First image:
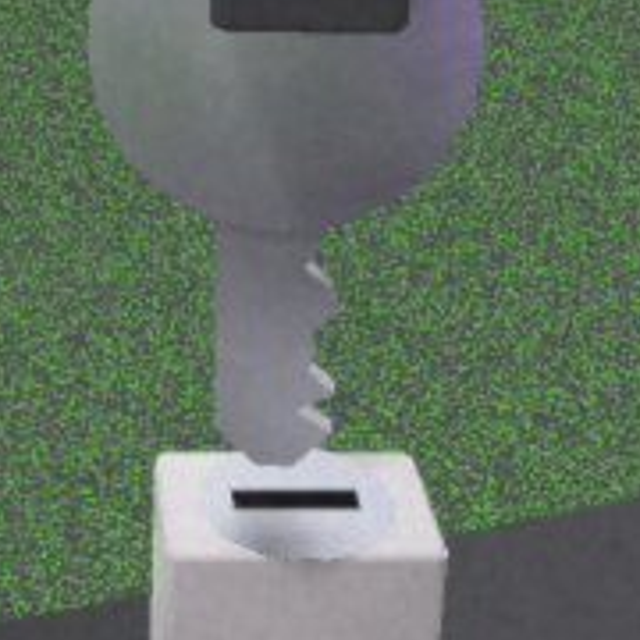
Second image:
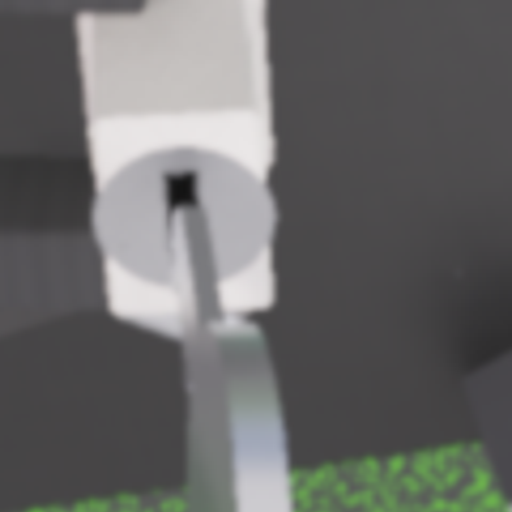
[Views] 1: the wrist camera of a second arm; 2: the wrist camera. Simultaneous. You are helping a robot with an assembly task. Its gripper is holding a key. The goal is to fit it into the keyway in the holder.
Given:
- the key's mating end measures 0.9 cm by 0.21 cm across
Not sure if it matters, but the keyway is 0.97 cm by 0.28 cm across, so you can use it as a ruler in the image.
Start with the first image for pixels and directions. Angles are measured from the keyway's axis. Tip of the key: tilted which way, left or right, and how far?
2° to the right

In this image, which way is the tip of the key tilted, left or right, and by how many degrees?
Right, 2 degrees

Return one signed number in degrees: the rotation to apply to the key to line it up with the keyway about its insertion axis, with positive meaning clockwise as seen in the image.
-7

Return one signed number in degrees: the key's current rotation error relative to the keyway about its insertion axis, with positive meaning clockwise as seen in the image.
7

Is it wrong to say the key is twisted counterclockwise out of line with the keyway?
Yes

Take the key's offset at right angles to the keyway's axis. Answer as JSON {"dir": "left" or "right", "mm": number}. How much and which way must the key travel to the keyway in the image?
{"dir": "right", "mm": 2}

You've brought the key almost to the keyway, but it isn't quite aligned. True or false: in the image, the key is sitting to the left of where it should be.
True

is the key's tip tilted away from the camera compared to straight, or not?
no

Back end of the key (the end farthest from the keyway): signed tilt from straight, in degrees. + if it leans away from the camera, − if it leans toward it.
3°
